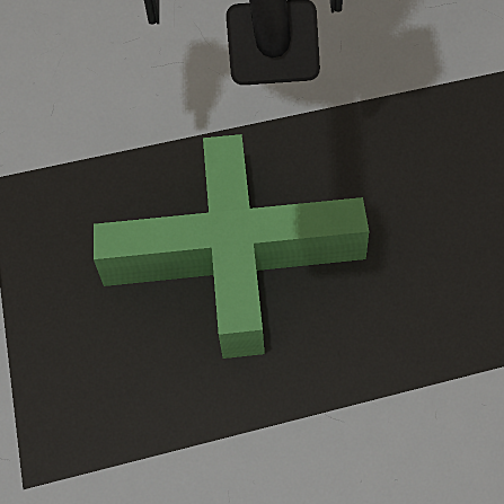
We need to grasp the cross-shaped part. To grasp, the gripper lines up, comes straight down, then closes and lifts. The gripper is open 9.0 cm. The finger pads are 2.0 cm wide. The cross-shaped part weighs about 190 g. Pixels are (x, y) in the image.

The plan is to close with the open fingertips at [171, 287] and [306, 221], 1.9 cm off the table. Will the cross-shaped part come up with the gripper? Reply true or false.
false
